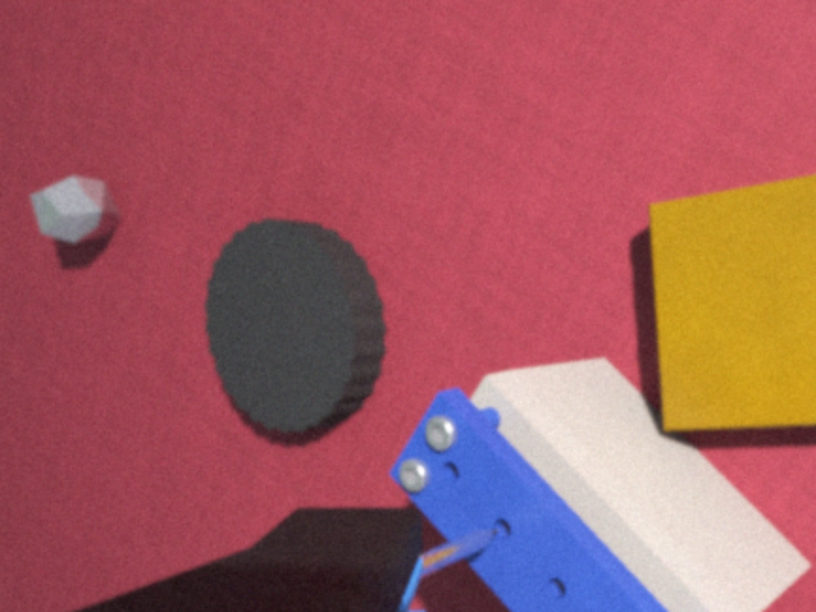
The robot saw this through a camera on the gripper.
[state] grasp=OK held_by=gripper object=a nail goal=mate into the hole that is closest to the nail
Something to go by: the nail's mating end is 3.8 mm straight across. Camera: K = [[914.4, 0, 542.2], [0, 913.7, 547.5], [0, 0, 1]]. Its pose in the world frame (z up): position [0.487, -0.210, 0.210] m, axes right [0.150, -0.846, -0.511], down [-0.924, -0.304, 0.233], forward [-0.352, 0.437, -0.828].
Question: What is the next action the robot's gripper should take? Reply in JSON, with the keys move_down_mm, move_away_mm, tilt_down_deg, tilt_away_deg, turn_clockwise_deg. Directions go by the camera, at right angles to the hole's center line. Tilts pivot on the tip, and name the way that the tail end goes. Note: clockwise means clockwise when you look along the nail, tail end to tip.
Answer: {"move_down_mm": 0.1, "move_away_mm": 0.1, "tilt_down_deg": -1, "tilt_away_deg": 0, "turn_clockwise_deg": 0}
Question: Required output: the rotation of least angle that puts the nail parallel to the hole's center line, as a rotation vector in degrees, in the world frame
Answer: [0, 1, 0]
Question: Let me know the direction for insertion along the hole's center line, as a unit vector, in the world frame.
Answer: [0.06, -0.04, -1.00]
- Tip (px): x=497, y=530
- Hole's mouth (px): x=502, y=529
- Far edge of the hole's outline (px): x=494, y=532
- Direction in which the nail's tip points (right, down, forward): [0.55, -0.29, 0.78]
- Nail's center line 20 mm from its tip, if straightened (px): x=429, y=561
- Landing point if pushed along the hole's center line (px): x=502, y=528
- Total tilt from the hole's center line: 1°
